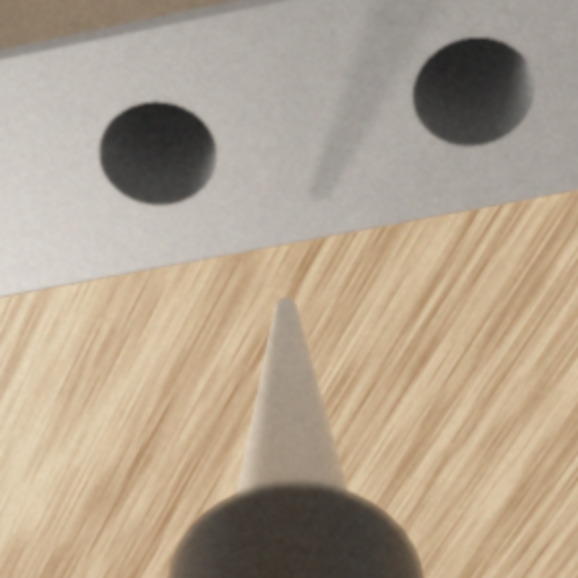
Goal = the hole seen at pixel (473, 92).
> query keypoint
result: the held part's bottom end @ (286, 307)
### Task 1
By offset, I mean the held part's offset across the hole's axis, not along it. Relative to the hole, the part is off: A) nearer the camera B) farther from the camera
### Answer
B
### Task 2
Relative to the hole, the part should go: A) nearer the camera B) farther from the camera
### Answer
A
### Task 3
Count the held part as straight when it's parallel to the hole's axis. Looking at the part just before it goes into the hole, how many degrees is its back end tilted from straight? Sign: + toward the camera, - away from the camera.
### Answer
+7°
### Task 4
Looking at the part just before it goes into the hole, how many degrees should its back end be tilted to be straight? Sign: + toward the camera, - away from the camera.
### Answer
-7°
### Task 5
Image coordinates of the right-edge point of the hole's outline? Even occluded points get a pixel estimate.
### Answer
(534, 82)
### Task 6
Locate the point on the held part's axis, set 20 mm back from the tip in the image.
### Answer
(290, 429)
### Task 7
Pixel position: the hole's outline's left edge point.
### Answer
(412, 102)
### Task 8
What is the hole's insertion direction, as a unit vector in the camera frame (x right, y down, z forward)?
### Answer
[0.02, -0.48, 0.88]
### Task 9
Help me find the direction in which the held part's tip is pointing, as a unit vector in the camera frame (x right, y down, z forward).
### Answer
[0.03, -0.38, 0.93]
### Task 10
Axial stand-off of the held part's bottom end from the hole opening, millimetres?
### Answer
7.6 mm
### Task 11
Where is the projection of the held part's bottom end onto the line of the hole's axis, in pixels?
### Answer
(486, 132)
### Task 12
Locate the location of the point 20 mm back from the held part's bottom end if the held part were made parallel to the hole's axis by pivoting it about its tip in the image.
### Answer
(293, 454)
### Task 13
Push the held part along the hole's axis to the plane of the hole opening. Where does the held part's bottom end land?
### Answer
(283, 261)
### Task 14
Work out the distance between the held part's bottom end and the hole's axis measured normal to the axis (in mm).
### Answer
24.3
